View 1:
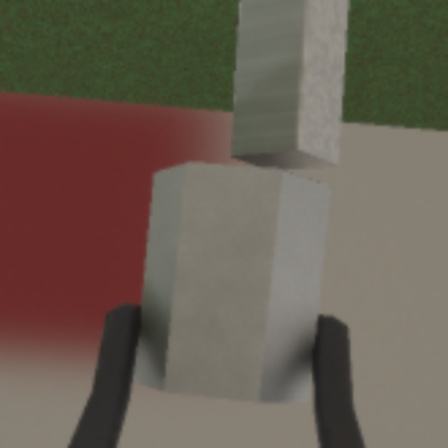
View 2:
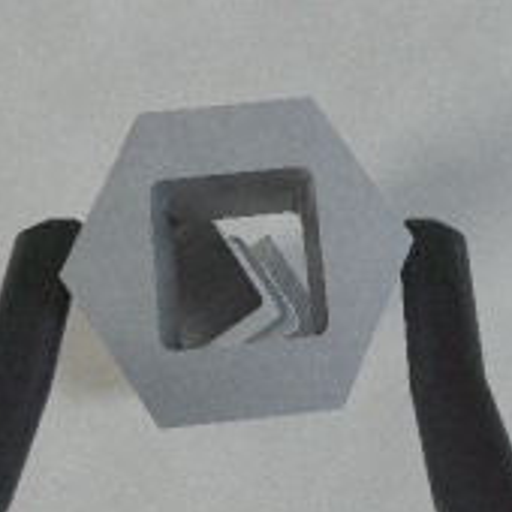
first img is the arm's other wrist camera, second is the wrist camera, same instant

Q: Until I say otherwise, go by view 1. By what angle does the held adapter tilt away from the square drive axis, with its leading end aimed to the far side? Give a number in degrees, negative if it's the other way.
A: -1
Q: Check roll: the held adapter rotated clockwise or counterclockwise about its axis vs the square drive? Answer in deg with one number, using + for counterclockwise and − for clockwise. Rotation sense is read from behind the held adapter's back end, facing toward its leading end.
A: -29
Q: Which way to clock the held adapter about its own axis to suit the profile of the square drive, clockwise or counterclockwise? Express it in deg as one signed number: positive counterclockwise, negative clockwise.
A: 29
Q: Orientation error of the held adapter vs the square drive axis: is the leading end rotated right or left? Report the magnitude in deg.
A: Right, 2 degrees
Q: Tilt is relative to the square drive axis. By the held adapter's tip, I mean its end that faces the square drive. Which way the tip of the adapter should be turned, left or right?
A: It should be turned to the left.
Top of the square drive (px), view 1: (284, 161)
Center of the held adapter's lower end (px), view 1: (241, 178)
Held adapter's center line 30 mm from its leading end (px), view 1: (221, 370)
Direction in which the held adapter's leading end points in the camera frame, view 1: [0.10, -0.99, -0.05]
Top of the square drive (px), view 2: (180, 286)
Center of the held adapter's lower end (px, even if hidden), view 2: (242, 283)
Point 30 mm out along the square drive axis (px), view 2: (145, 273)
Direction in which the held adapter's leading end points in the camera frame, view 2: [-0.04, 0.30, 0.95]
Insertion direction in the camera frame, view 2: [0.00, 0.28, 0.96]
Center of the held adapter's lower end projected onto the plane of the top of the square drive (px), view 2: (244, 284)
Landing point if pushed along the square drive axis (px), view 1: (242, 159)
